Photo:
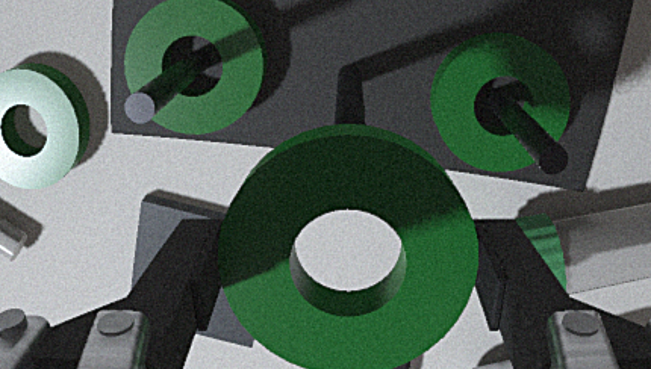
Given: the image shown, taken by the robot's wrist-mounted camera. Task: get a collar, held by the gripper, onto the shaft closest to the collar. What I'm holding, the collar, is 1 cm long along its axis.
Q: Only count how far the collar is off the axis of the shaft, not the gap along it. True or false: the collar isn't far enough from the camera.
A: False
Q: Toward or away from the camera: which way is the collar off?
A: Away from the camera
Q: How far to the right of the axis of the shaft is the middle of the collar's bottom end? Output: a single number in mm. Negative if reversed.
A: -0.5
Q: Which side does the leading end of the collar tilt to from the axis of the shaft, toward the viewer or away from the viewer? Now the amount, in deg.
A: 6.3° away
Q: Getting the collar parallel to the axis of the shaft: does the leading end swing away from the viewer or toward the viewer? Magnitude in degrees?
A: 6.3° toward
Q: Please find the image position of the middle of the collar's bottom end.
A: (348,242)
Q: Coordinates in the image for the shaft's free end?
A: (350,129)
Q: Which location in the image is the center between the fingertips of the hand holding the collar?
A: (348,241)
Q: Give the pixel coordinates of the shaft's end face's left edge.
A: (333,129)
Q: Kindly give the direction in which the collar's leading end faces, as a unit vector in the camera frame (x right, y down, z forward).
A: [0.00, -0.40, 0.92]
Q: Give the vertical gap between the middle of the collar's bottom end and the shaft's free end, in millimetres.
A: 29.7
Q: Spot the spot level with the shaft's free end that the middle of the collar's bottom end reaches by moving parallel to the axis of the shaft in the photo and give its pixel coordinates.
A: (348,179)
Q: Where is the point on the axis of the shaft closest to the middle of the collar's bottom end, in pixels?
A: (350,180)
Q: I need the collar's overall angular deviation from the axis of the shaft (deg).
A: 6.3
